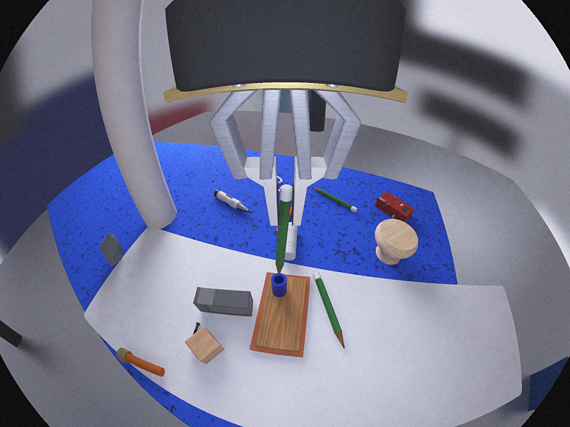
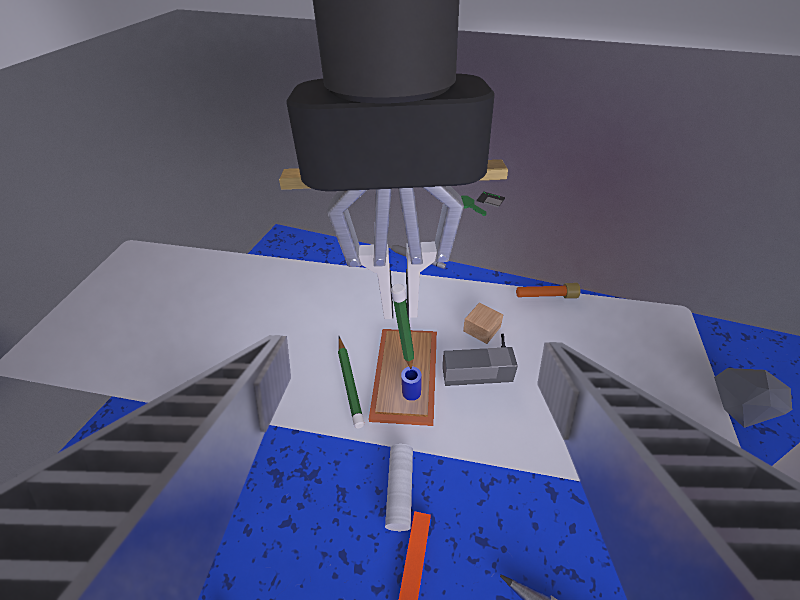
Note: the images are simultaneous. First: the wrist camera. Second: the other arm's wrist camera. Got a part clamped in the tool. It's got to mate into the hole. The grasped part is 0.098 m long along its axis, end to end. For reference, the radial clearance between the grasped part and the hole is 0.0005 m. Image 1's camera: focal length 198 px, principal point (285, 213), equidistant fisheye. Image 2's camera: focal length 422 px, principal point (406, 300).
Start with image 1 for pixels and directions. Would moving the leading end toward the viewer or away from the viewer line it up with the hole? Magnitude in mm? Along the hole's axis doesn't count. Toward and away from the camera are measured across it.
0 mm

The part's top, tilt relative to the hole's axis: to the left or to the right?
right

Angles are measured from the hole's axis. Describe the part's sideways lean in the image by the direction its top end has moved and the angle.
Right, 5°

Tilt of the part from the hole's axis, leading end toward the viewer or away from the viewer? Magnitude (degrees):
toward, 4 degrees
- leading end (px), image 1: (278, 275)
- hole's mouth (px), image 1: (278, 279)
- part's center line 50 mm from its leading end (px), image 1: (282, 239)
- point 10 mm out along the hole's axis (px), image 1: (278, 274)
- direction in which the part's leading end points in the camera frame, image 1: [-0.08, 0.80, 0.59]
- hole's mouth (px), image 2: (411, 374)
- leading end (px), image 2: (411, 369)
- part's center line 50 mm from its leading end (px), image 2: (405, 332)
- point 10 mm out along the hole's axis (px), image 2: (411, 367)
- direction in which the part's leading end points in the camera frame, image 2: [0.09, 0.63, 0.77]
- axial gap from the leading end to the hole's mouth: 8 mm
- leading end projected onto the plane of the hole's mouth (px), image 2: (411, 374)
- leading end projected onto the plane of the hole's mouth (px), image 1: (278, 279)

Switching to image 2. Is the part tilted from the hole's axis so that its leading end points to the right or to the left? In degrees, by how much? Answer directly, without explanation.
right, 4 degrees

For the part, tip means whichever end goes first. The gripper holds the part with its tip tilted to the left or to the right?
The tip is tilted to the right.

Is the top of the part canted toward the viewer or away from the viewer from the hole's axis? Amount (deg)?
toward, 5 degrees

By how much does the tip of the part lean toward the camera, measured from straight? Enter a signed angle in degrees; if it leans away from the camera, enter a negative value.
-5°
